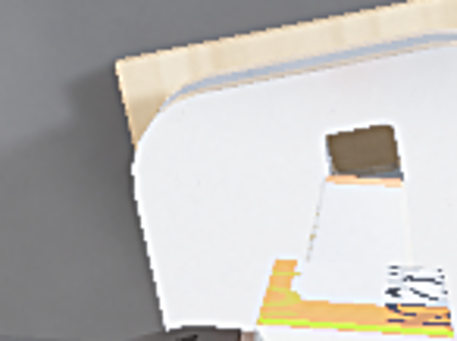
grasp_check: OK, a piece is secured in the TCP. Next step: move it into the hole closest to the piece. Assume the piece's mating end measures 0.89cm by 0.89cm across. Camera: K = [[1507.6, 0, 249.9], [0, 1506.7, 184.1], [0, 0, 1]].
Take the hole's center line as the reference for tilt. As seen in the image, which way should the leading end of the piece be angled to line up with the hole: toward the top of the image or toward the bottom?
top
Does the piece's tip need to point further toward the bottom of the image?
No
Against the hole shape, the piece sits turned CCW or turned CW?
CW
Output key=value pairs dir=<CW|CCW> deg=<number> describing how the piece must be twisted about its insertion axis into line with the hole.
dir=CCW deg=14.2
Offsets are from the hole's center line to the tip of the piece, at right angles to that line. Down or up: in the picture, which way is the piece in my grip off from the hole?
up
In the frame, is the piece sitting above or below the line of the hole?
Above
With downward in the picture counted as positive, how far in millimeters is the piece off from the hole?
-5.0 mm
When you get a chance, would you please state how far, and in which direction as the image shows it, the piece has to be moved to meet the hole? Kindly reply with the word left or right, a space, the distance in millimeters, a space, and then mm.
right 1.4 mm
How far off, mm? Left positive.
1.4 mm
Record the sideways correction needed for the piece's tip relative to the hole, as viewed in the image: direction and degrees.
Left, 1.7°
